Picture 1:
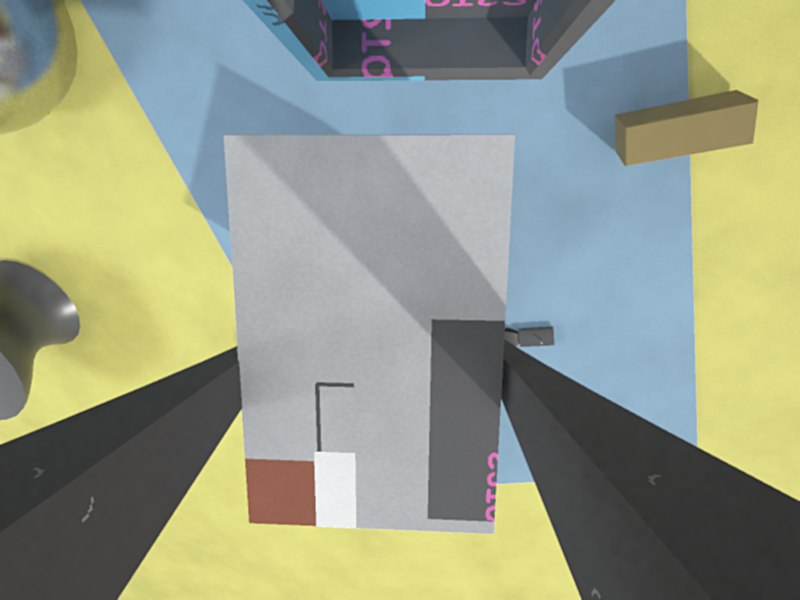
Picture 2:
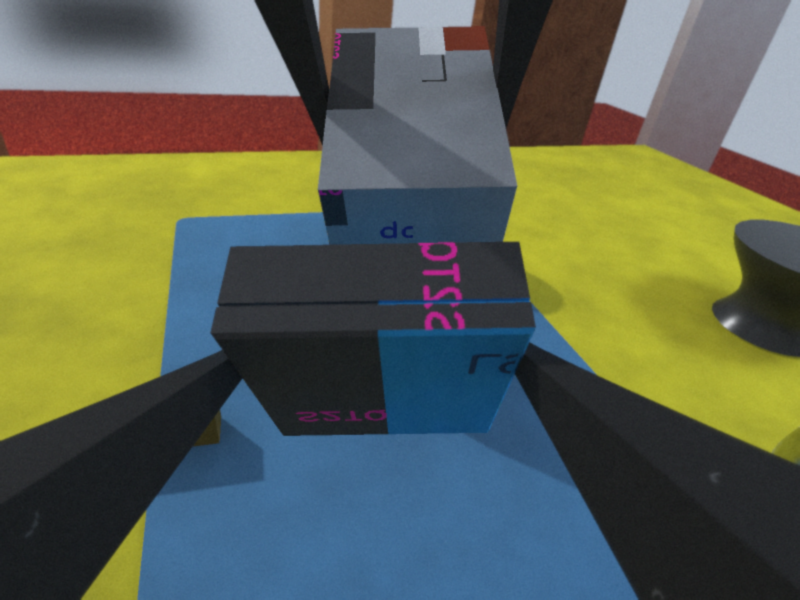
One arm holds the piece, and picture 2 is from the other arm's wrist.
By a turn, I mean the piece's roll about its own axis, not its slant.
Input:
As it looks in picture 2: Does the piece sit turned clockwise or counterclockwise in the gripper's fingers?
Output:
clockwise
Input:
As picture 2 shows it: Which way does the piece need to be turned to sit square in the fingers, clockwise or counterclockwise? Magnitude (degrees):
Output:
counterclockwise, 3 degrees
